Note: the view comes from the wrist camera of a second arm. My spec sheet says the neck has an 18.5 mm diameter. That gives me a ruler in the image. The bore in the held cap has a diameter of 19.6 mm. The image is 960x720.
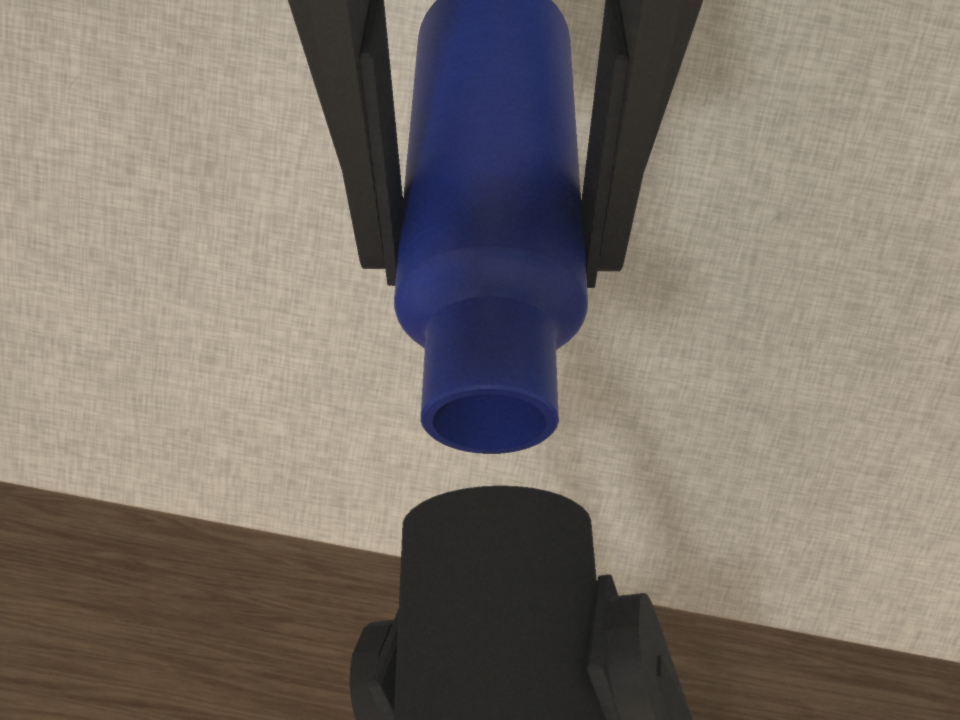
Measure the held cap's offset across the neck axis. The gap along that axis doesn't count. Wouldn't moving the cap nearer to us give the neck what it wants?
Yes
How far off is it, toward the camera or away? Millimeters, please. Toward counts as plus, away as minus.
-3 mm
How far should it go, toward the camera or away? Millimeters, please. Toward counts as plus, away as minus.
+3 mm
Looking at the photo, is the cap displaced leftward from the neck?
No
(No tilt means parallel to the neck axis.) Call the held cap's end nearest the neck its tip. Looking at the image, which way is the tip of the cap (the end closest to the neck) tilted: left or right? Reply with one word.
left
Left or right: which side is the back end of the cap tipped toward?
Right
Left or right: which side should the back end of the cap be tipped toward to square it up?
Left
